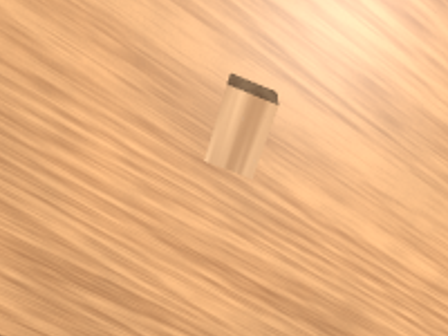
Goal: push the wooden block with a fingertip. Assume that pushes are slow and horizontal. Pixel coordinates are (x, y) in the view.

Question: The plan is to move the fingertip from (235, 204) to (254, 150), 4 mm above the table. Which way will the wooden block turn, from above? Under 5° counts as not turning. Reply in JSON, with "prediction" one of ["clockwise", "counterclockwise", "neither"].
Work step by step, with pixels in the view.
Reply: In the view, it goes mostly up.
The center of mass is at (241, 125). Projected to the push's height, it's at (242, 119).
The push's line passes right of the center of mass.
Pushing up, right of the center of mass, turns it counterclockwise.
Answer: {"prediction": "counterclockwise"}
